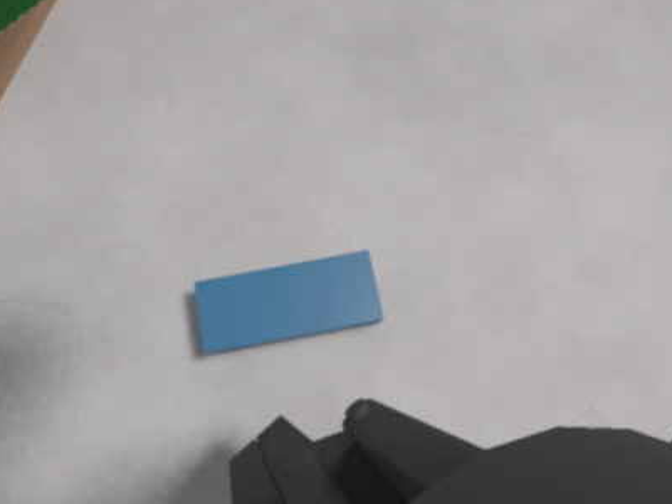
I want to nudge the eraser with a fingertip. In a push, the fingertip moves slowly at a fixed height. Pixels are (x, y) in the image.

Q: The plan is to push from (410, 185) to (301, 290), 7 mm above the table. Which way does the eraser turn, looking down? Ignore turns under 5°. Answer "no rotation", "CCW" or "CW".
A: CW
